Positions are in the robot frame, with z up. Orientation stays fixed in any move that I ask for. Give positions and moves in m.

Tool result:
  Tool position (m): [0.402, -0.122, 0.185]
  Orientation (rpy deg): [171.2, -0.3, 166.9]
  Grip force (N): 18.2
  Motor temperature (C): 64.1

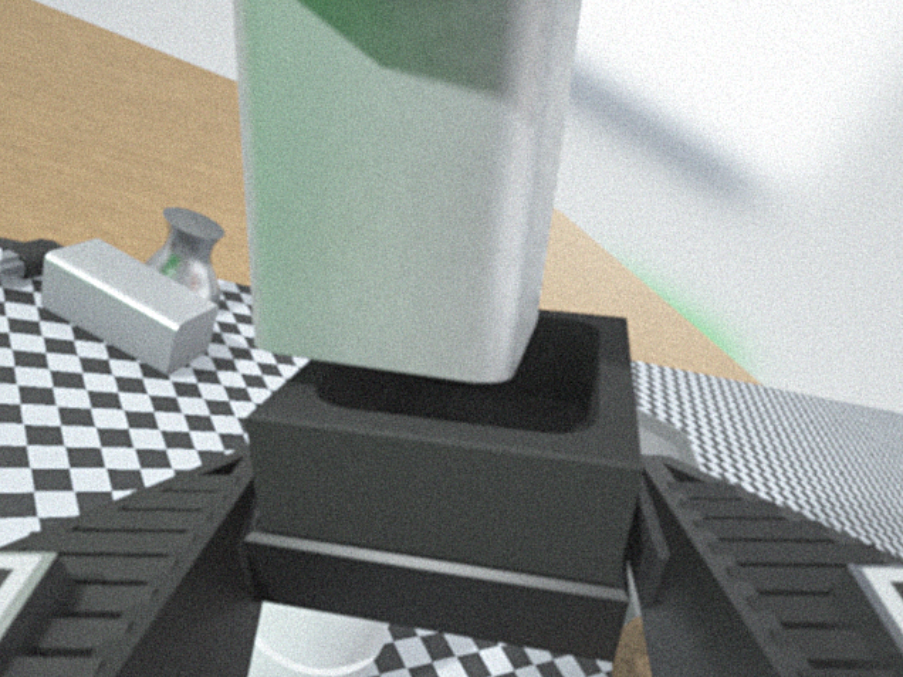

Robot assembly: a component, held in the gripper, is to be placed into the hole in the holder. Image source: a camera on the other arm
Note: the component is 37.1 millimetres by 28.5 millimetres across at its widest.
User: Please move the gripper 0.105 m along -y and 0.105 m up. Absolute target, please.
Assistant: [0.402, -0.227, 0.290]
